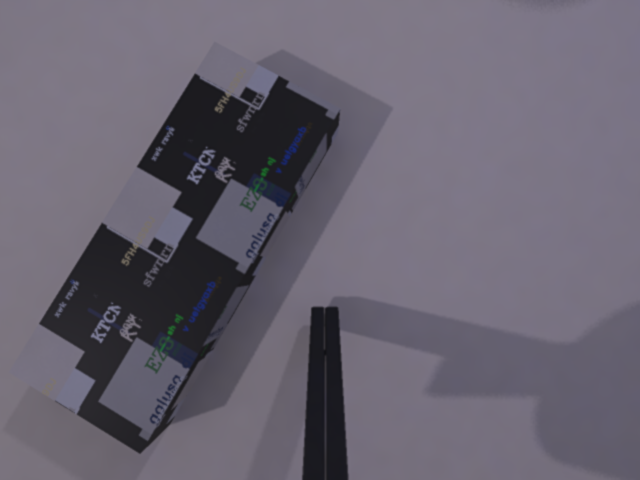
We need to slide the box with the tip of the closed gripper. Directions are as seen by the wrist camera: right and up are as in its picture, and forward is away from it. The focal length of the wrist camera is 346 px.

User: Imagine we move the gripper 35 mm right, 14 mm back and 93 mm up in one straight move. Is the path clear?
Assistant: Yes.

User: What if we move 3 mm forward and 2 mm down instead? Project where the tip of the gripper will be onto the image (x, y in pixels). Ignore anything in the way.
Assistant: [324, 318]
